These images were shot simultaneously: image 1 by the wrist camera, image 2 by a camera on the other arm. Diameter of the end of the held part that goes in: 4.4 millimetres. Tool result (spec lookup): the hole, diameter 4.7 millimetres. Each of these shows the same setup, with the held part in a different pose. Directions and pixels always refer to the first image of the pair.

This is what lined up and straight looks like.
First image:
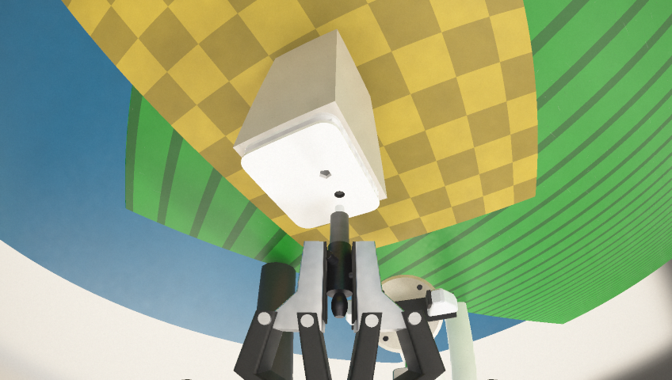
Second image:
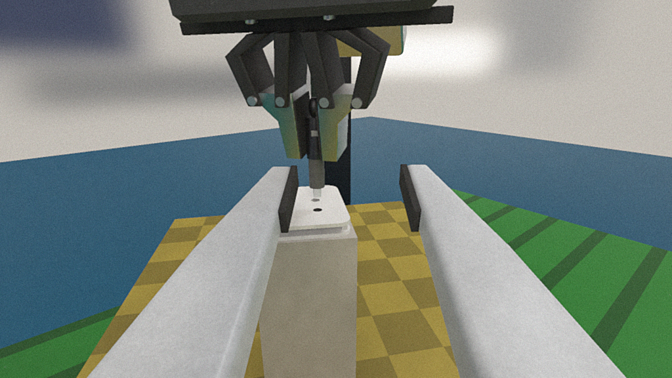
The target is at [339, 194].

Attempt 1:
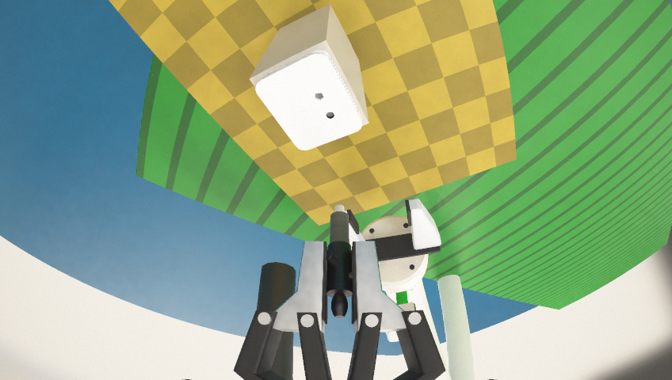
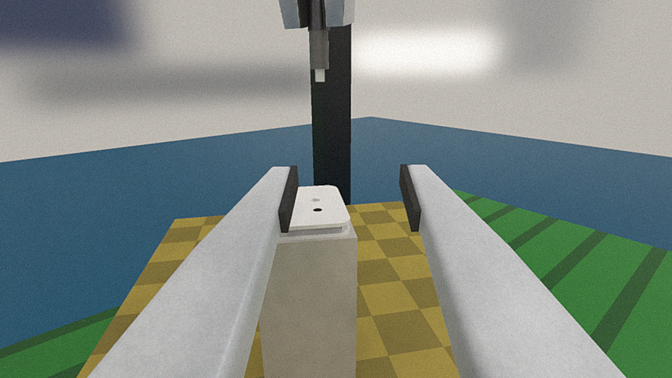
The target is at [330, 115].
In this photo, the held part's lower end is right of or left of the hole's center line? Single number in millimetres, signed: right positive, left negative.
5.5

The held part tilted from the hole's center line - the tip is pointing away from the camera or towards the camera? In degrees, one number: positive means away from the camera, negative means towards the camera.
1
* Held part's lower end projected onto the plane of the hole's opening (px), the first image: [338, 123]
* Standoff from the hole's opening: 68.7 mm

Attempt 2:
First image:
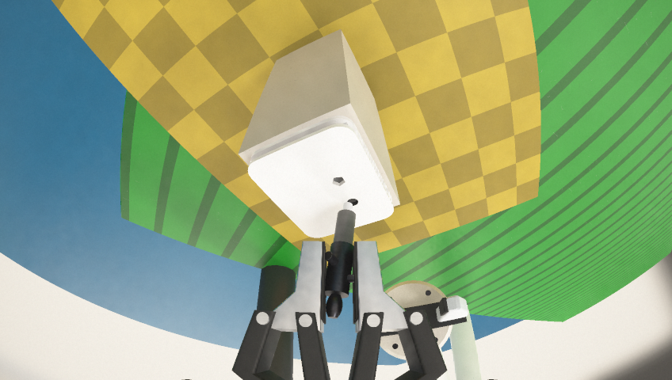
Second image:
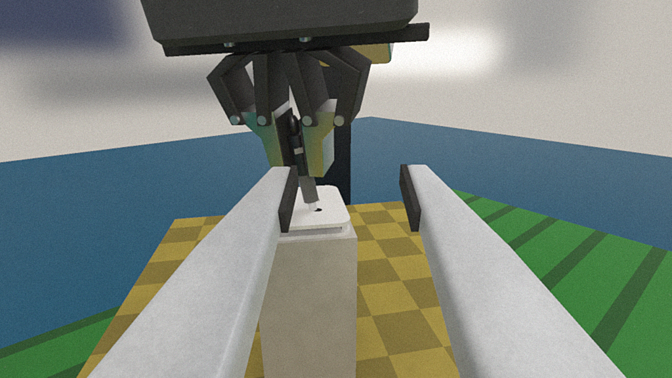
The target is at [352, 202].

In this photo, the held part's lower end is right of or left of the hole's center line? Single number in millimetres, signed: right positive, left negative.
-2.2

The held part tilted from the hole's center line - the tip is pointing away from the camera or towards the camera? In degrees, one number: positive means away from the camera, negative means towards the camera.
-5
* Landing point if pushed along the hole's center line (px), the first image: [348, 203]
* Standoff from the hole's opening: 0.5 mm
